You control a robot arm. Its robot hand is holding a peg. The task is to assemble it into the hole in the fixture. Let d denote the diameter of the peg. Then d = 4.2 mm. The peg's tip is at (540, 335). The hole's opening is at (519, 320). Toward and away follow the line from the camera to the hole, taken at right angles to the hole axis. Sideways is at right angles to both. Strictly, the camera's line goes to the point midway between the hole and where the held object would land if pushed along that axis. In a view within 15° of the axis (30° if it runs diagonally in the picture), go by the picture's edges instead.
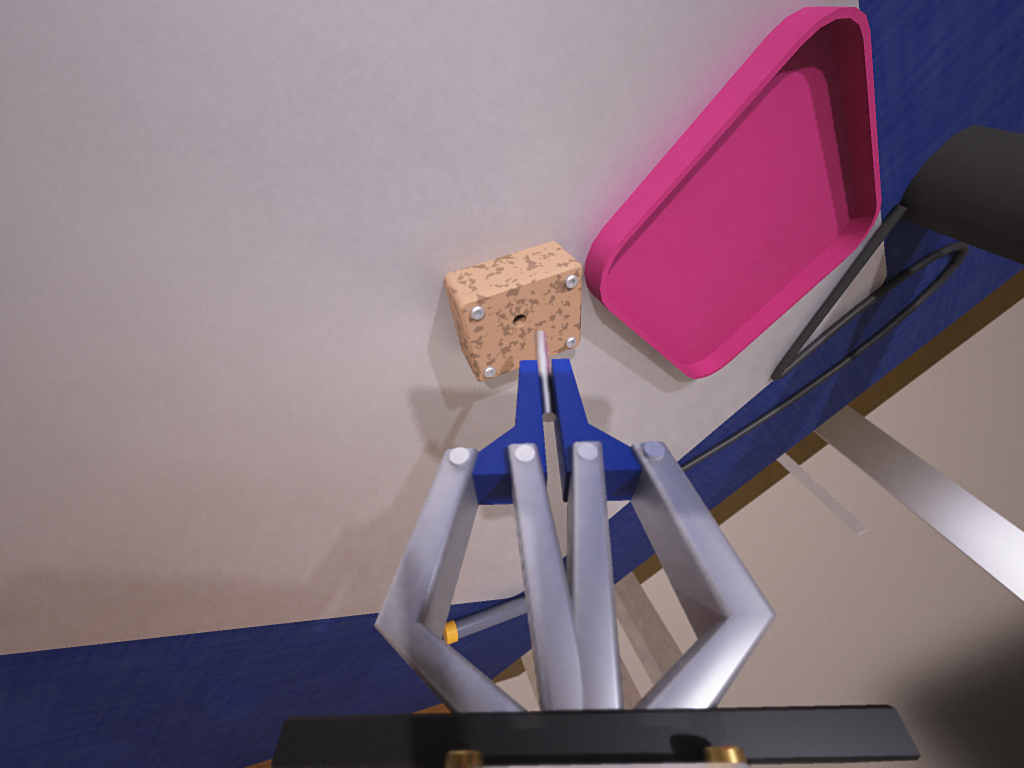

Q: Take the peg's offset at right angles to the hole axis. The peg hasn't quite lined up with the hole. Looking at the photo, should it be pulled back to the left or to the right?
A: It should be pulled back to the left.
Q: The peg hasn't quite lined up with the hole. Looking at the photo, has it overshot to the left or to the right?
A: It has overshot to the right.
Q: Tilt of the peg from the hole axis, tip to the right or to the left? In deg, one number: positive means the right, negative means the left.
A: +19
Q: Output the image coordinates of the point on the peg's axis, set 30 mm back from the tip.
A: (546, 400)
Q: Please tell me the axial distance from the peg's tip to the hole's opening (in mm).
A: 11.9 mm
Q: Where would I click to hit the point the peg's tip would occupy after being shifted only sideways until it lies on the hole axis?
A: (533, 339)
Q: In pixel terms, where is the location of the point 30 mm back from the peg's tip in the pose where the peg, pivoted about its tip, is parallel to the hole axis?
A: (584, 393)
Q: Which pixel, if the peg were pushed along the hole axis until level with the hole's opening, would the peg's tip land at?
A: (525, 316)
